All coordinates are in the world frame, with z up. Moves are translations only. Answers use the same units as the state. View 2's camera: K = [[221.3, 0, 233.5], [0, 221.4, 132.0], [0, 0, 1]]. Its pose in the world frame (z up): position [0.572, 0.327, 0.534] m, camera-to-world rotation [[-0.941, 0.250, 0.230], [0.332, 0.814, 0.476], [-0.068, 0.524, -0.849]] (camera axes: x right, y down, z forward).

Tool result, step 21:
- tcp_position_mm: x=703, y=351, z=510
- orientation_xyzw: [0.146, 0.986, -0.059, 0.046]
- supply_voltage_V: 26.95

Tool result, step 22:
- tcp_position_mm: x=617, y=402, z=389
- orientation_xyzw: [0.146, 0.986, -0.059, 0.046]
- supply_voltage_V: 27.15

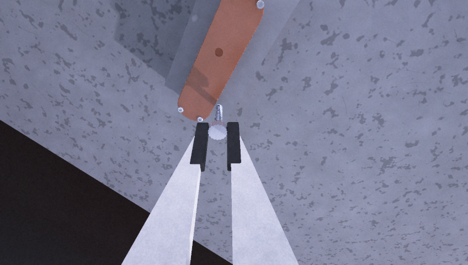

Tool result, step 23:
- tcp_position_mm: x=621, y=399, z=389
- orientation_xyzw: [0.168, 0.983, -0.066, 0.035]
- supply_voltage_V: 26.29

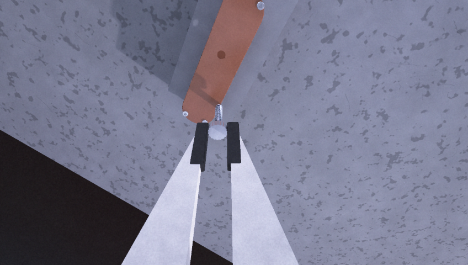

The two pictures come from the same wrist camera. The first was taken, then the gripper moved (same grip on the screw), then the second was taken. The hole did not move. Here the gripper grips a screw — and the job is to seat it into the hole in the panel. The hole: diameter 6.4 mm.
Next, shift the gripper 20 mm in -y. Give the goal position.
x=621, y=379, z=389
